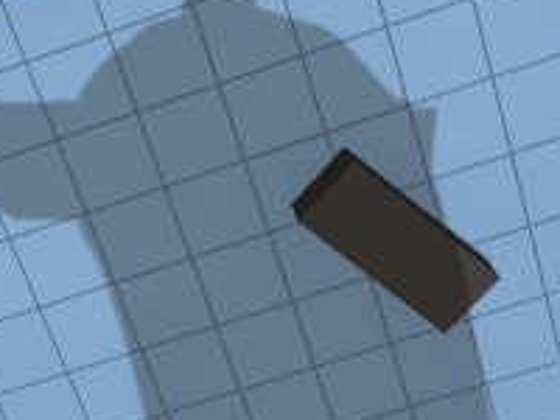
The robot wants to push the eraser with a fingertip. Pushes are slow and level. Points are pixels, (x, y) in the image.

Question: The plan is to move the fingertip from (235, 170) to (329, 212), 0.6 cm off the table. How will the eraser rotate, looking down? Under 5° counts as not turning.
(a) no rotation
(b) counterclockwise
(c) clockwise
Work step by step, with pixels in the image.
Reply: In the image, it goes mostly right.
The center of mass is at (395, 241).
The push's line passes through the center of mass.
Pushing right, through the center of mass, slides it with almost no turn.
Answer: a
